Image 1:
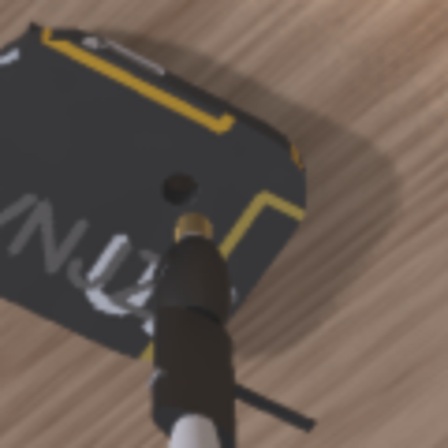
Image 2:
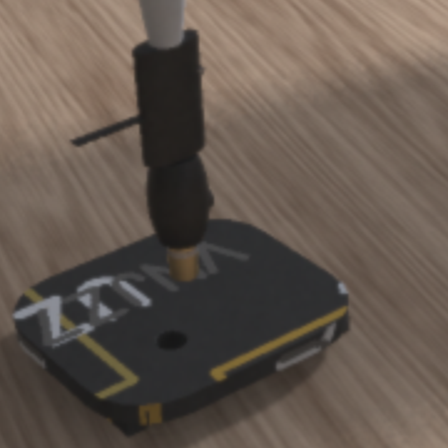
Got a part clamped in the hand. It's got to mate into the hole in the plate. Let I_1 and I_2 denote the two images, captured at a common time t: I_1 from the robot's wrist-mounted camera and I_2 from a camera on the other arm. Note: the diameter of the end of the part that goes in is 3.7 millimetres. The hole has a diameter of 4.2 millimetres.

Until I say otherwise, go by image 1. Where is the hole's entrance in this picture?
[180, 190]
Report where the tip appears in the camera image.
[193, 226]
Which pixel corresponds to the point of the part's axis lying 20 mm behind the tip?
[194, 350]
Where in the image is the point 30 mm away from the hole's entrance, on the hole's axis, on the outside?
[177, 364]
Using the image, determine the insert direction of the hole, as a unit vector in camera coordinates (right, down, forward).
[0.00, -0.38, 0.92]
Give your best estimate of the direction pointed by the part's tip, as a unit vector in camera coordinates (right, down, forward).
[-0.01, -0.39, 0.92]
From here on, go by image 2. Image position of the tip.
[184, 274]
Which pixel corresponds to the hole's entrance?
[170, 340]
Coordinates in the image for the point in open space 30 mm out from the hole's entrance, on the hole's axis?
[154, 134]
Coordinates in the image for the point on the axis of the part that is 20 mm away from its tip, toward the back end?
[172, 129]
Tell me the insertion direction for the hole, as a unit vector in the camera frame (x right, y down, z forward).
[0.06, 0.81, 0.58]
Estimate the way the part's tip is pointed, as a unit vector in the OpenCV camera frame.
[0.07, 0.81, 0.58]
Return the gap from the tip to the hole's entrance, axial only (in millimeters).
11.9
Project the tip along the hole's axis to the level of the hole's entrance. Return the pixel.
[189, 351]
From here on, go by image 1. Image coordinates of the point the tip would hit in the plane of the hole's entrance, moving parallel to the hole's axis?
[193, 164]
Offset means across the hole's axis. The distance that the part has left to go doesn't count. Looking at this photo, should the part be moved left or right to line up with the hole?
It should be moved left.
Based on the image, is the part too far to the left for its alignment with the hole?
No
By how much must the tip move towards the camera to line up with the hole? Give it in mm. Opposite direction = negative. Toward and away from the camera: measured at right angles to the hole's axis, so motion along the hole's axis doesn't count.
-3.4
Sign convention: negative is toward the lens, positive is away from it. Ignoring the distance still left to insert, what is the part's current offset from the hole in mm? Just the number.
-3.4
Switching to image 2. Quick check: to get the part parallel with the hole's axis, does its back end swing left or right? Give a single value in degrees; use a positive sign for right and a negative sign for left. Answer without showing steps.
0.6
